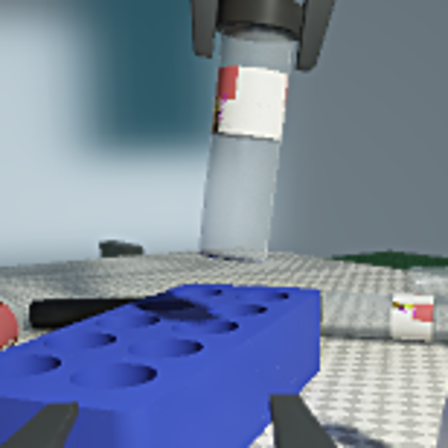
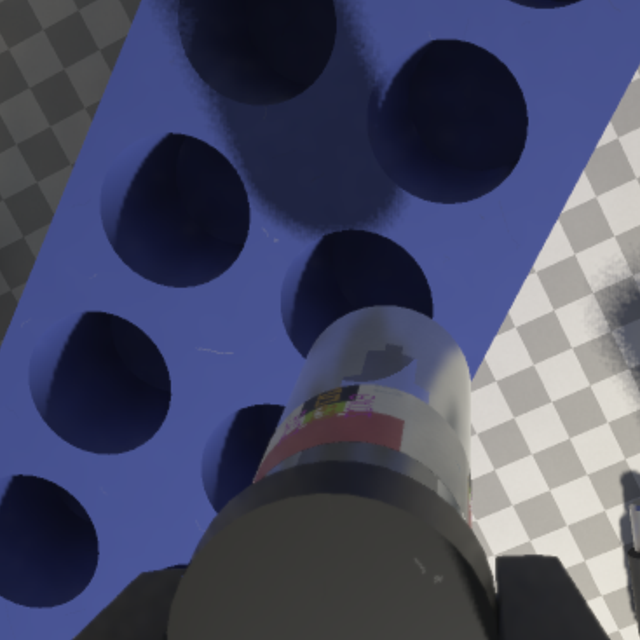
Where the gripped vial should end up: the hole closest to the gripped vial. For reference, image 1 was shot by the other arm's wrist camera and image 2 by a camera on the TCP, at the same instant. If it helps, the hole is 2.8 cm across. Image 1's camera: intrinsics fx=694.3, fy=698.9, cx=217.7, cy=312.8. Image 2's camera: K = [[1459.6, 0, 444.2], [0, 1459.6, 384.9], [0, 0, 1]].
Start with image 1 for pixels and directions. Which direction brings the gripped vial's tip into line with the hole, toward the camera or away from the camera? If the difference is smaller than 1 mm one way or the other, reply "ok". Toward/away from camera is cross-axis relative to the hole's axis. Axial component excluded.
Away
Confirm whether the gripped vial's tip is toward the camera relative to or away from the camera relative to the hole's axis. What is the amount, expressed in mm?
Toward, 5.3 mm
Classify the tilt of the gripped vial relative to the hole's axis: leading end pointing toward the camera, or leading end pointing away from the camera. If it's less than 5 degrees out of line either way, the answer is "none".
none
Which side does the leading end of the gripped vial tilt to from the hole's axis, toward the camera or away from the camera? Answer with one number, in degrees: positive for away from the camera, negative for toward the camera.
-1
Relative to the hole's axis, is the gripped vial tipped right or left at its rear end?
Right
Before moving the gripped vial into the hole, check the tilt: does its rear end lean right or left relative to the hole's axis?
Right
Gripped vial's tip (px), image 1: (231, 257)
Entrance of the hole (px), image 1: (205, 326)
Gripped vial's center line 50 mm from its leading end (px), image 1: (246, 128)
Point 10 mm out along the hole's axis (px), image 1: (204, 302)
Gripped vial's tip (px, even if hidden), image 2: (386, 386)
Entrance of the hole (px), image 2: (356, 306)
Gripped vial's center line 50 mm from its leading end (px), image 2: (364, 493)
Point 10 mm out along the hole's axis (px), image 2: (344, 320)
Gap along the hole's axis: 28.9 mm
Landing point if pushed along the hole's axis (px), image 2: (416, 341)
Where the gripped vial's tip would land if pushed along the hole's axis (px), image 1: (233, 328)
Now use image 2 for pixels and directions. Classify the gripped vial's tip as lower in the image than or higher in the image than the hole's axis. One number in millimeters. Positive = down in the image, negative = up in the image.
6.0
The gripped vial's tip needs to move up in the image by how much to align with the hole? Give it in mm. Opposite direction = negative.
6.0
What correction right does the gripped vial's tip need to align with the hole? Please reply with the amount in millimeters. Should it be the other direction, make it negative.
-11.0
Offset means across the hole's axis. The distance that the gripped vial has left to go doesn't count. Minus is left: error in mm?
11.0 mm
